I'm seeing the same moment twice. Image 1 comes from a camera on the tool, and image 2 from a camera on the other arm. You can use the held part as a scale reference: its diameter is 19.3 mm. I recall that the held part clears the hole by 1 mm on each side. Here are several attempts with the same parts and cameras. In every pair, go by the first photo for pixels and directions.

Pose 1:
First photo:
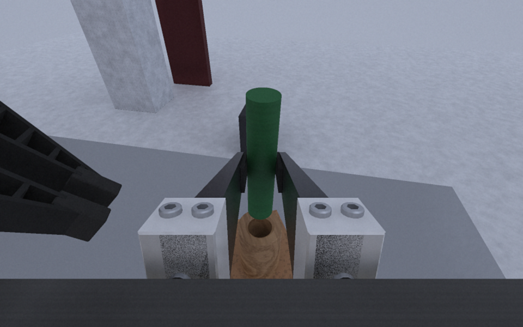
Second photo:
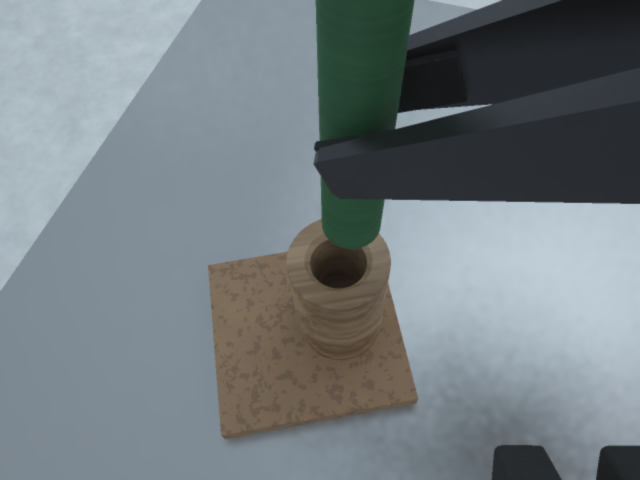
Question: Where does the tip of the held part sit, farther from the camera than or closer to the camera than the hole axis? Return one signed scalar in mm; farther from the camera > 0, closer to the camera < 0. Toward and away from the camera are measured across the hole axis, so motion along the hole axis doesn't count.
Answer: -4.4

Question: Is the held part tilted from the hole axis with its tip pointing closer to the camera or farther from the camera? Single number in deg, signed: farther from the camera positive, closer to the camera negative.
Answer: 1

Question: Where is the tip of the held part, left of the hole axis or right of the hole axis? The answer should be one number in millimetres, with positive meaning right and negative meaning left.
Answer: 0.1

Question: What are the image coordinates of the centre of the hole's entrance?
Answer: [259, 225]

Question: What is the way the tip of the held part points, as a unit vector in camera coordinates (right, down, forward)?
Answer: [-0.02, 0.76, 0.65]

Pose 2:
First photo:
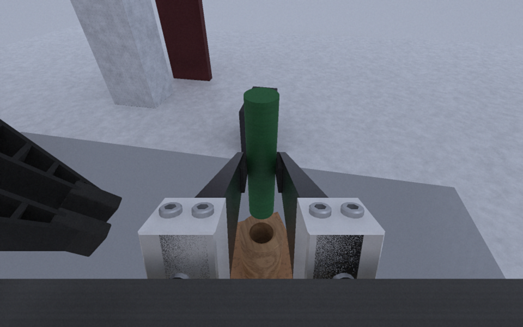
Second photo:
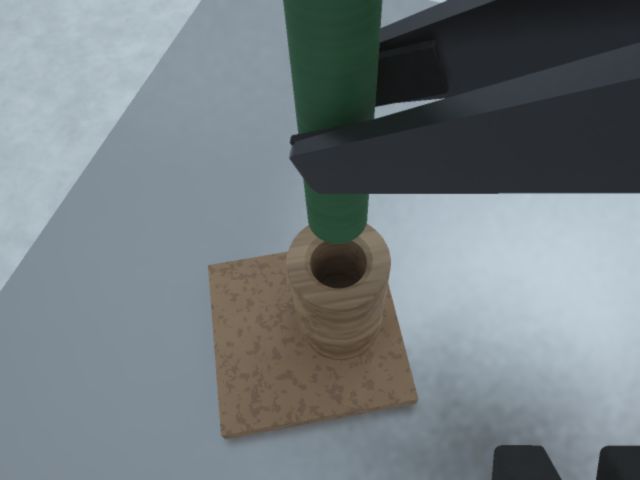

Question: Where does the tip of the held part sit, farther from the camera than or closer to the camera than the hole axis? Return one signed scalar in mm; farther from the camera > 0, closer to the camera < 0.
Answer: 0.0

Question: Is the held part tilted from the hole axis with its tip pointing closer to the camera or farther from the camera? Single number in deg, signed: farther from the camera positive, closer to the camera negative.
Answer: 0

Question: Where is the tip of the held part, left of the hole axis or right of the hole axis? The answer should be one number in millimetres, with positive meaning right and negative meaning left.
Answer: 0.0

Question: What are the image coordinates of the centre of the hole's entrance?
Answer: [261, 231]

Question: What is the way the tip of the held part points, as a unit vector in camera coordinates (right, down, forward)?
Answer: [0.00, 0.76, 0.65]

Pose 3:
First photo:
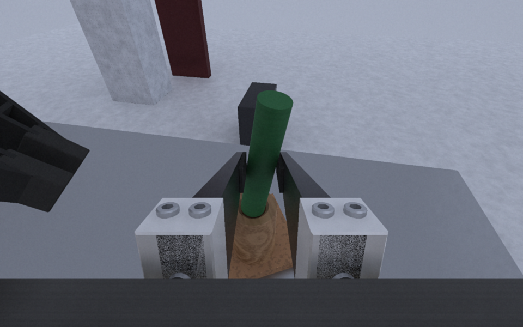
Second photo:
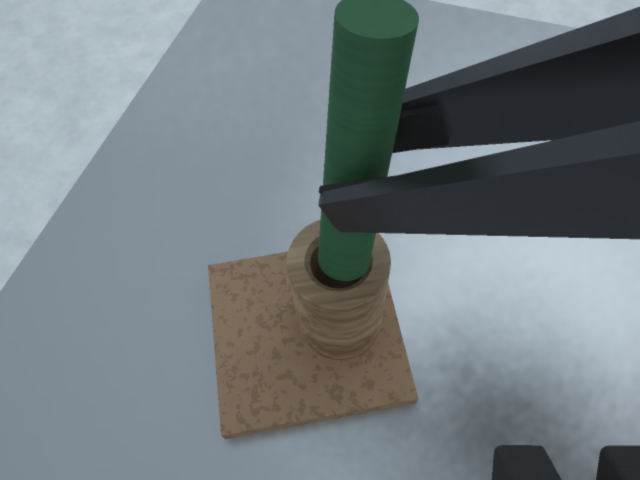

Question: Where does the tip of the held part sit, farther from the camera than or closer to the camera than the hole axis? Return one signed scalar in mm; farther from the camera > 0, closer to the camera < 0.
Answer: -2.1

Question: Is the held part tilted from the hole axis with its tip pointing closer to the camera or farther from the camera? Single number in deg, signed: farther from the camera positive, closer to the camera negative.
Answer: 4

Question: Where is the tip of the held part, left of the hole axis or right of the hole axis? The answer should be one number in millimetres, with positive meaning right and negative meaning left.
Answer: -0.3

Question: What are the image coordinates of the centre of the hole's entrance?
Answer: [253, 205]

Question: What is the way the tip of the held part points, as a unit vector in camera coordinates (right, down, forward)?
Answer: [-0.15, 0.71, 0.69]

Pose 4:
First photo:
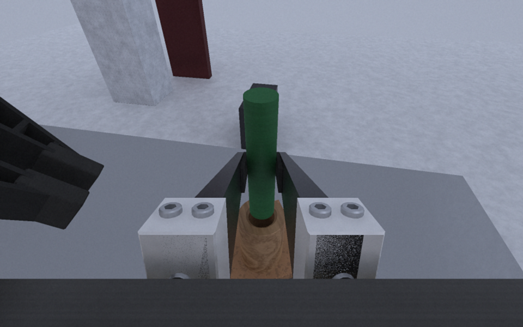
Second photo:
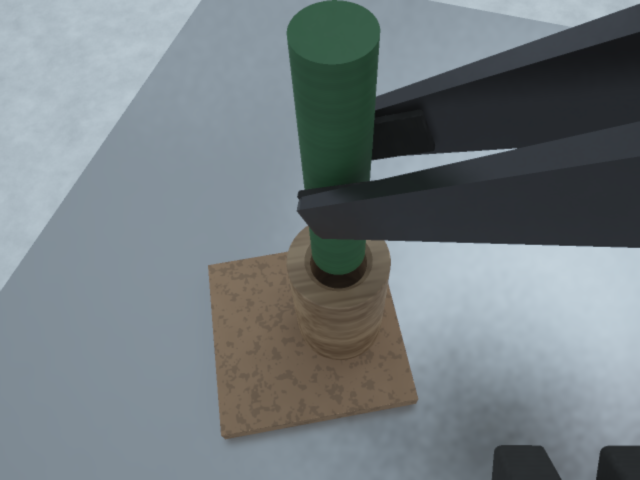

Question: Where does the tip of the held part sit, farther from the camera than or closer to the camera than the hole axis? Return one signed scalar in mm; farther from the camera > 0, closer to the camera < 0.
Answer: 0.0

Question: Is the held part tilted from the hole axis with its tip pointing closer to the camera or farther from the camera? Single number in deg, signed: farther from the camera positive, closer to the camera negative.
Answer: 0

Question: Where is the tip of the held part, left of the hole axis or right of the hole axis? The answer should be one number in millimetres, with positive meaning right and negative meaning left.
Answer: 0.2

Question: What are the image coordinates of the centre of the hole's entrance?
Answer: [261, 214]

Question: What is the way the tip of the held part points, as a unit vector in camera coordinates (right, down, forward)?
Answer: [0.01, 0.76, 0.65]
